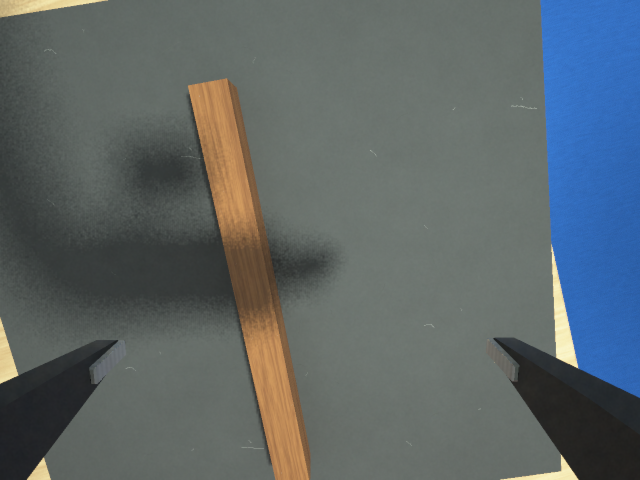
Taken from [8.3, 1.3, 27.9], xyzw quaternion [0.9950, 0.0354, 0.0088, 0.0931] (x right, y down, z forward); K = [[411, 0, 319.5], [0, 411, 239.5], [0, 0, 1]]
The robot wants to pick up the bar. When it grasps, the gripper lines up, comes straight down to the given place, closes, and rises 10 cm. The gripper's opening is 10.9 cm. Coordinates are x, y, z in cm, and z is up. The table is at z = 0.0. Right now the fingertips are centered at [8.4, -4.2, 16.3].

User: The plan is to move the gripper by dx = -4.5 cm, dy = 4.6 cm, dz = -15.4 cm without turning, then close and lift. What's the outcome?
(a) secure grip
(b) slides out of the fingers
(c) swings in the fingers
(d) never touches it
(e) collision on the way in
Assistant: a

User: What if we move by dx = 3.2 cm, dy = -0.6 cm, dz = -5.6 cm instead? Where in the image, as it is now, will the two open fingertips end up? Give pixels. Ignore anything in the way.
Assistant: [256, 308] and [503, 307]

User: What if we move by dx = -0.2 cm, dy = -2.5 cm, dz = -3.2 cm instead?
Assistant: [158, 370] and [437, 368]
